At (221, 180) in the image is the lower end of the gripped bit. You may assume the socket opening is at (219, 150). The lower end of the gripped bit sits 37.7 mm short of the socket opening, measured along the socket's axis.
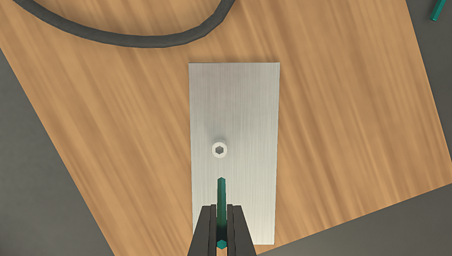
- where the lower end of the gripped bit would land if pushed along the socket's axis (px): (222, 155)
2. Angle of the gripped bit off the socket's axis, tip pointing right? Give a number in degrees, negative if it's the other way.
-1
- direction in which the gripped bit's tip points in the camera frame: [-0.01, -0.28, 0.96]
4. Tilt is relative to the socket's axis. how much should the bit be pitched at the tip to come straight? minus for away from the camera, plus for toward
-3°
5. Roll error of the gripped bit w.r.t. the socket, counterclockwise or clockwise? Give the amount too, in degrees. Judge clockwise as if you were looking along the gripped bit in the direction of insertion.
Hard to tell from this view: probably between 8 degrees clockwise and 24 degrees counterclockwise. I'd look again from closer, or from another side.
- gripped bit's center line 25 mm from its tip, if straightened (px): (220, 204)
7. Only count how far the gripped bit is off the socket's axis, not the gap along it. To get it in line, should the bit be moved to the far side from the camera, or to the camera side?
To the camera side, 3.2 mm.
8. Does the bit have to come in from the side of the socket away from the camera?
Yes
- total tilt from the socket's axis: 3 degrees
